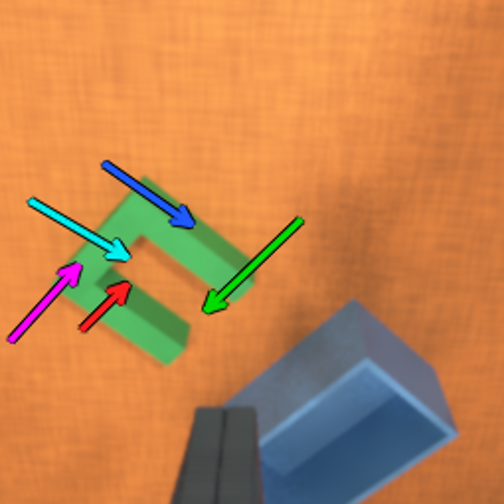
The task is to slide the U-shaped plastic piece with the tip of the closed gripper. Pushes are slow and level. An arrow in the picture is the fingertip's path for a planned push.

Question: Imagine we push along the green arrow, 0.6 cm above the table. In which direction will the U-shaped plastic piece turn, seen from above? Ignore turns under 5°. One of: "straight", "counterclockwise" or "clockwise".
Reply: clockwise
